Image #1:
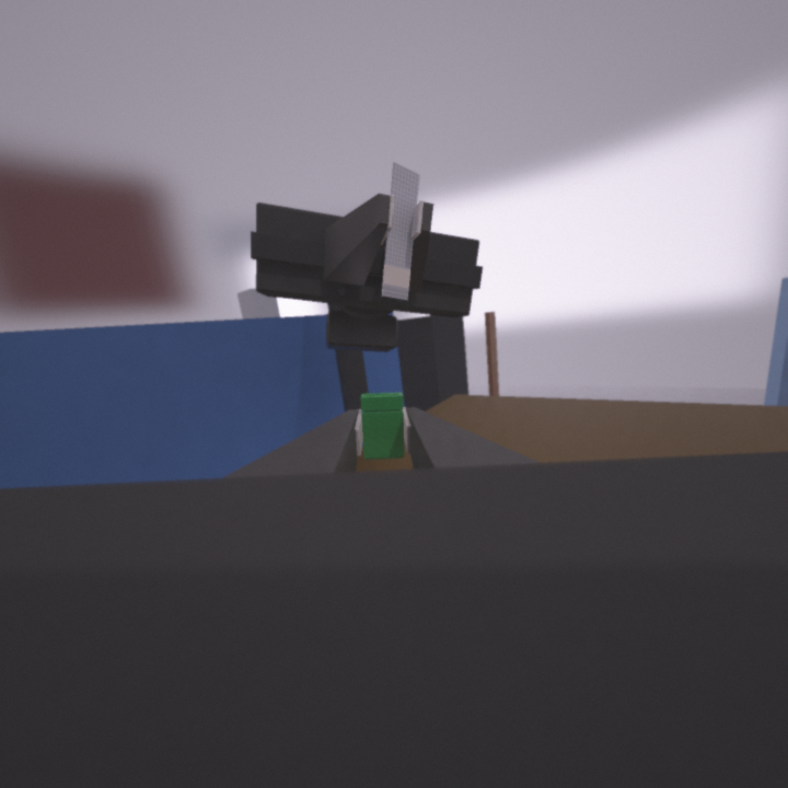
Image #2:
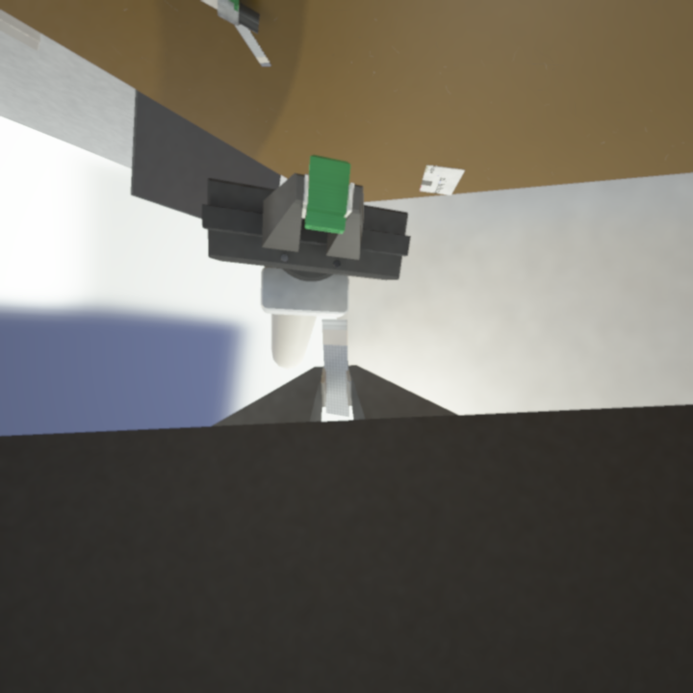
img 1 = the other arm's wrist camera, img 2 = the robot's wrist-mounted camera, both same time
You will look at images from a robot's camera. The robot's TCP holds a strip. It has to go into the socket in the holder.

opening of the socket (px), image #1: (381, 394)
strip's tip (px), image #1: (394, 298)
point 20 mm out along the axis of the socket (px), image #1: (379, 336)
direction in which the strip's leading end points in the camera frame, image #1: [-0.10, 0.98, 0.20]
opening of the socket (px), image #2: (324, 230)
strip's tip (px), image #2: (334, 319)
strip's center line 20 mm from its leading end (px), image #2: (335, 369)
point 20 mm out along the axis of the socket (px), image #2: (320, 284)
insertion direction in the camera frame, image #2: [0.10, -0.98, -0.19]
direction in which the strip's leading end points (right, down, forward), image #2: [-0.02, -0.98, -0.21]
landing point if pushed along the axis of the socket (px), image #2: (342, 229)
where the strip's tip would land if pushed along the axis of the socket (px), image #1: (397, 390)

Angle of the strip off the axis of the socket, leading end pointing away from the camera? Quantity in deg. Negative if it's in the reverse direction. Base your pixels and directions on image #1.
-1

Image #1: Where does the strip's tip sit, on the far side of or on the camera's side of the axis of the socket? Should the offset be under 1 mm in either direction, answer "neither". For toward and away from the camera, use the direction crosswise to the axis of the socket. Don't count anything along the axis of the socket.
far side

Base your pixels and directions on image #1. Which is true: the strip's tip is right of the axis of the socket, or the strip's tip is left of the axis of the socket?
right

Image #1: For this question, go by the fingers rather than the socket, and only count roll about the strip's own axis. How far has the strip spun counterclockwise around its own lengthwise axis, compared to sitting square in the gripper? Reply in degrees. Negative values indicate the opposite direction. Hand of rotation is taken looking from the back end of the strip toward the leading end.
24

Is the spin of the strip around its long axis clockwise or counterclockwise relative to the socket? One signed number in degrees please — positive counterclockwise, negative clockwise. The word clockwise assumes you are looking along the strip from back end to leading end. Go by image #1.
33
